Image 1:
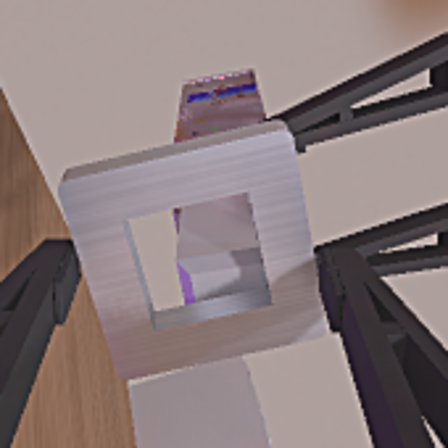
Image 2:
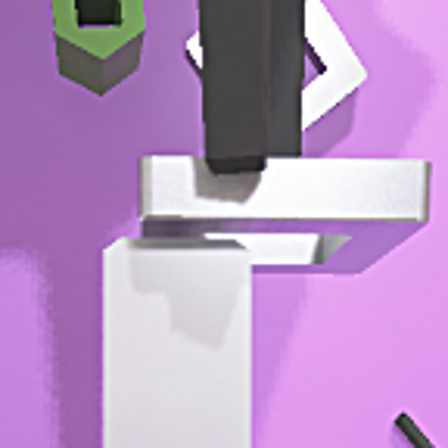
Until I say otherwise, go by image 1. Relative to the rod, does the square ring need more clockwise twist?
Yes.

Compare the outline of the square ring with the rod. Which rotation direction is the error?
Counterclockwise

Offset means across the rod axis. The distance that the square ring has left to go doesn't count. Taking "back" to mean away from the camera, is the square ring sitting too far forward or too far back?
too far forward

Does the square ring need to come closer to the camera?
No.

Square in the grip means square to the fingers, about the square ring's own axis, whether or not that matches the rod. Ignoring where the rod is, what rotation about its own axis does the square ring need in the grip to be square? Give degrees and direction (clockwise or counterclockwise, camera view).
14.6° clockwise

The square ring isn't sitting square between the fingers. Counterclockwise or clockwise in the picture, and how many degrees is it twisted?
Counterclockwise, 14.6°

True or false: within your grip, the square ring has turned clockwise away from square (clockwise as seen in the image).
False

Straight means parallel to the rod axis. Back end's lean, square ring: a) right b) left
a

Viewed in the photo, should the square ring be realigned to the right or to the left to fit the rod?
Right

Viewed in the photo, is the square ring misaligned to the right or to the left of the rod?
Left
